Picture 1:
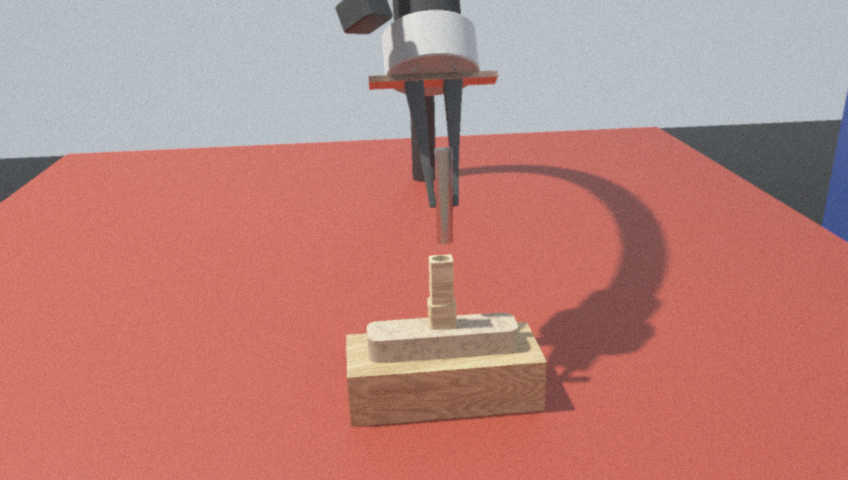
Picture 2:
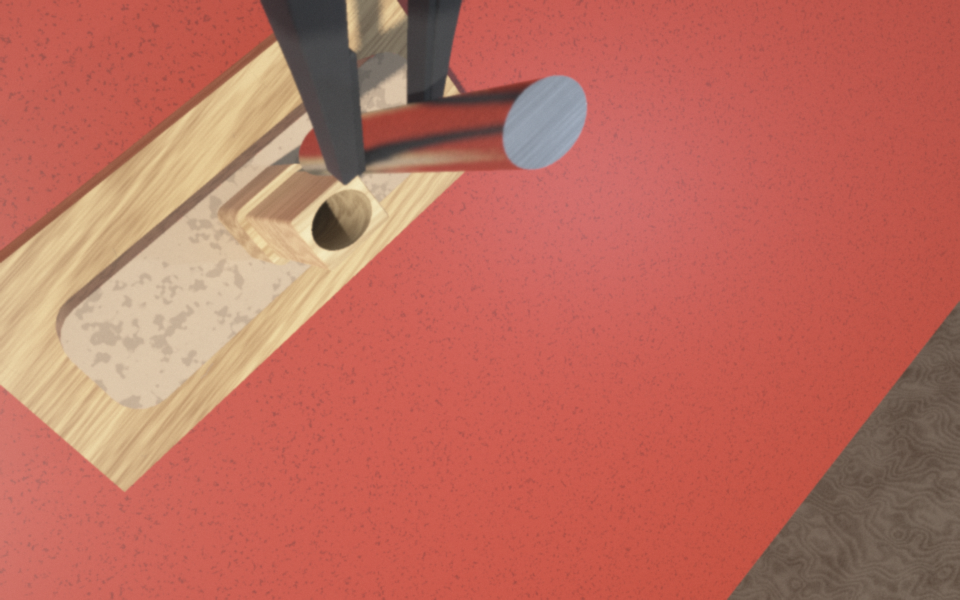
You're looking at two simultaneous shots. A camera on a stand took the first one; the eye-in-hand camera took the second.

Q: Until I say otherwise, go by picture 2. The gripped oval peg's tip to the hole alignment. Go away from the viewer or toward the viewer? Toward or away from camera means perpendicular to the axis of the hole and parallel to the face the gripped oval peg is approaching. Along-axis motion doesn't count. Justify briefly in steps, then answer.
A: Picture 2: tip at (328, 146), hole at (342, 220)
Picture 1: tip at (444, 242), hole at (441, 258)
Let g be the gap along the axis, d the offset away from picture 2's camera, and s the offset downward in picture 2
s ≈ -15.2 mm
In picture 2 it looks -4.1 mm out along the axis: 0.35 g + 0.93 d + 0.11 s = -4.1
In picture 1 it looks 13.5 mm out along the axis: 0.92 g - 0.21 d - 0.33 s = 13.5
Solving: g = 7.9 mm, d = -5.6 mm
Final answer: Away
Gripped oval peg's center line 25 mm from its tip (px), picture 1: (444, 213)
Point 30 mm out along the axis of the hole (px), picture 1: (440, 223)
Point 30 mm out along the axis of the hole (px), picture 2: (399, 225)
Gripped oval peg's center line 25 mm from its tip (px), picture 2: (375, 141)
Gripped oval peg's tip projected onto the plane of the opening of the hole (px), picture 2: (315, 148)
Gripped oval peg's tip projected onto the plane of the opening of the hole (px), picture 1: (445, 250)
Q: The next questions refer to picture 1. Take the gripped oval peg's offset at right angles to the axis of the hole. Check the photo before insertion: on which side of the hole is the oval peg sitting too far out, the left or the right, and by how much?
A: The right, 3.4 mm
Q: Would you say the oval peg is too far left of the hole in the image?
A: No
